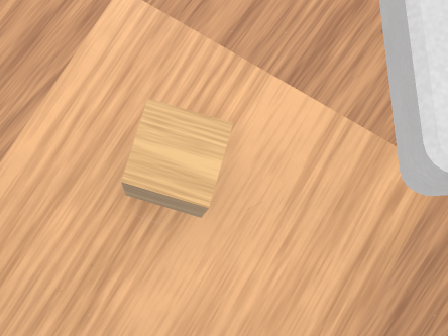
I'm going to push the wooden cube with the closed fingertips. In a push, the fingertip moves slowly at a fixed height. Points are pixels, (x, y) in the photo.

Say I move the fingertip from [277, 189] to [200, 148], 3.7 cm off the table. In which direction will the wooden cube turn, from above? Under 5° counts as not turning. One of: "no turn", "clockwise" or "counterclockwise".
counterclockwise
